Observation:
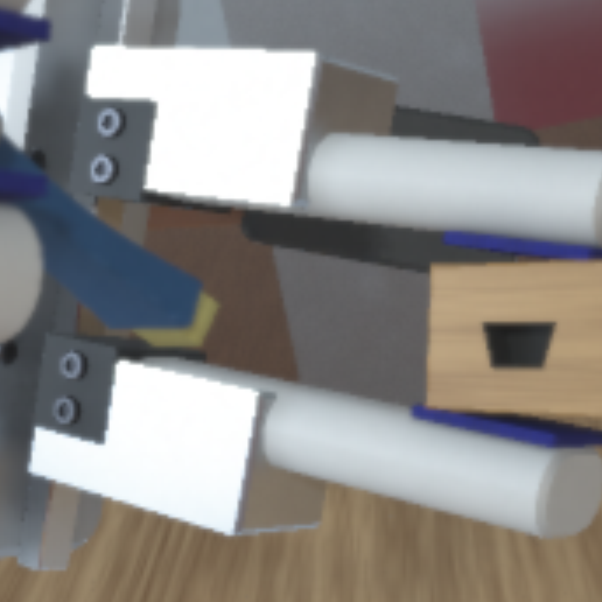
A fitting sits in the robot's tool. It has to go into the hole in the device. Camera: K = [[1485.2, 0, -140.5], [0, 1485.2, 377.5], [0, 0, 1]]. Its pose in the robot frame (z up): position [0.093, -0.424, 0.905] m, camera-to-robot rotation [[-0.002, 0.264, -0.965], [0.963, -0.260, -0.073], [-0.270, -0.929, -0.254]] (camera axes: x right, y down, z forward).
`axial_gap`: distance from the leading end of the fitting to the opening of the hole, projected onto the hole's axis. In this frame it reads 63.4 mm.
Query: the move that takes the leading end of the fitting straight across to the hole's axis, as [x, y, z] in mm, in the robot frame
[6.7, 6.2, -0.2]

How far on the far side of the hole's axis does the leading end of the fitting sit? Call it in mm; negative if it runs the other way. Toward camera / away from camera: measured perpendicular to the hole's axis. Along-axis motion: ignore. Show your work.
Tip at (183,326), hole at (517,345)
Gap along the axis ≈ 63.4 mm
Pushed straight in, it lands at (453,344)
Its miss has a component of 64.0 px away from the camera
Scale that way ≈ 7.0 px/mm
Offset = 64.0 / 7.0 = 9.1 mm
Final answer: 9.1

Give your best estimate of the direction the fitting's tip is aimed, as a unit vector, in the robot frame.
[-0.52, 0.51, -0.69]

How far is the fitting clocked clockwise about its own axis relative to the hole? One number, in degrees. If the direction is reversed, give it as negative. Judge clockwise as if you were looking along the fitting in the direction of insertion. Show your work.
Across its tip, its midline runs from (178,347) to (188,306)
Matched to the hole, that would run from (177,347) to (188,306)
So it's rolled about 1° counterclockwise
Final answer: -1
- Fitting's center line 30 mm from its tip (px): (24,209)
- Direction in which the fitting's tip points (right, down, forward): [0.67, 0.37, 0.64]
